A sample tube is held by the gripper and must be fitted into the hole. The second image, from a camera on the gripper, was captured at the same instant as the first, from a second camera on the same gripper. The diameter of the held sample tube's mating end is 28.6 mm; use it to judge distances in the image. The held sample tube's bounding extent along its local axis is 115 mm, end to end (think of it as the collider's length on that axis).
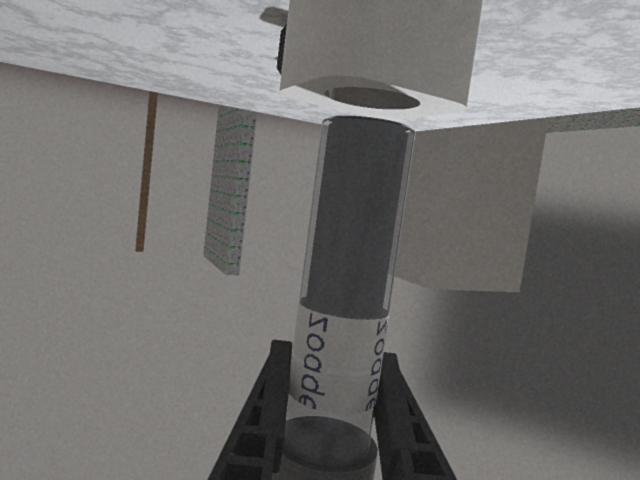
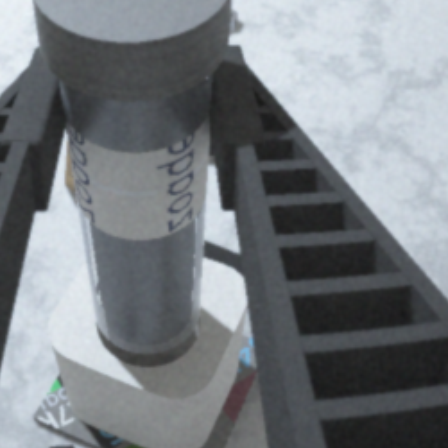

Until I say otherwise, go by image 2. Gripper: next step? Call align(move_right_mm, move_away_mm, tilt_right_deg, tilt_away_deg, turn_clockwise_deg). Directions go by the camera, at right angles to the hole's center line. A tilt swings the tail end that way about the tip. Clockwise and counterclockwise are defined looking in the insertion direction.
align(0.0, 0.0, 0, 0, 0)
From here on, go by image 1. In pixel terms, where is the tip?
x=368, y=124
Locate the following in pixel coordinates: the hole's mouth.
x=372, y=99
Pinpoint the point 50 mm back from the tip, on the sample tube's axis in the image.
x=346, y=284
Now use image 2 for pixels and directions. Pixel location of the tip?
x=147, y=309
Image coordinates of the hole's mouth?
x=148, y=321
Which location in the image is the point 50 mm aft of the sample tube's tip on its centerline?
x=141, y=204
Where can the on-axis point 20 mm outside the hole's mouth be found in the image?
x=146, y=287
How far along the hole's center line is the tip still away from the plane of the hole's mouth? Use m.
0.007 m
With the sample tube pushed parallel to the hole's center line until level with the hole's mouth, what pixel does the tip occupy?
x=148, y=321
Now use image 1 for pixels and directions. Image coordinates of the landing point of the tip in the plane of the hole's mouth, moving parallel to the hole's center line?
x=372, y=99
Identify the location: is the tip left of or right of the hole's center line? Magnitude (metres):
0.000 m
